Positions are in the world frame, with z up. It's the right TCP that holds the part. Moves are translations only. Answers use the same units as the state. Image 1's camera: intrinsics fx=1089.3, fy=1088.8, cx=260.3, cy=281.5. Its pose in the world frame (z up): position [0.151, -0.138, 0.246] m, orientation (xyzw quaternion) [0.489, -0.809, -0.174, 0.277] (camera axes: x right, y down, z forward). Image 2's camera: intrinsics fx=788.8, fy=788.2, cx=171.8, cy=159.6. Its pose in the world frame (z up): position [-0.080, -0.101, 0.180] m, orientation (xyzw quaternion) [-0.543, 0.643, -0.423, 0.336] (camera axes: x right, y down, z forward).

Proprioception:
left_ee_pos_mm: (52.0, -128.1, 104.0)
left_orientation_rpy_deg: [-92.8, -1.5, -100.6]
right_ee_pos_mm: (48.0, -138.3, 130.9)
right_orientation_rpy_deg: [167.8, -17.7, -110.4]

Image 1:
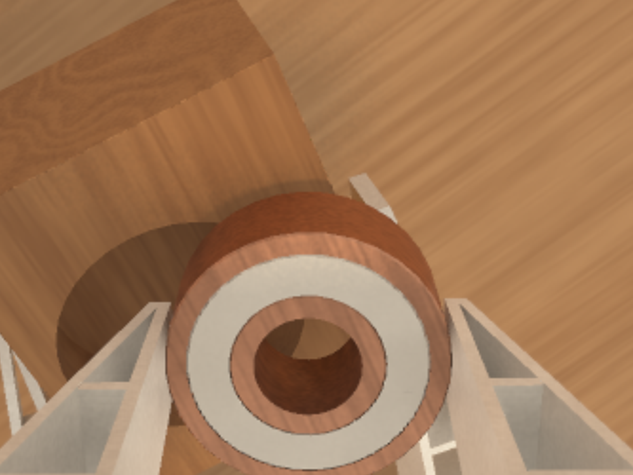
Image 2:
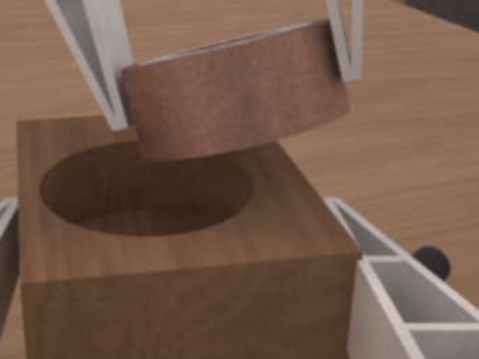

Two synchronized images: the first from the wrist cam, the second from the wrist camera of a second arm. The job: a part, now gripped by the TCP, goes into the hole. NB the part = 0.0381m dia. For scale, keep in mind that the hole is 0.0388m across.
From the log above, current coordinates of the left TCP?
(52.0, -128.1, 104.0)
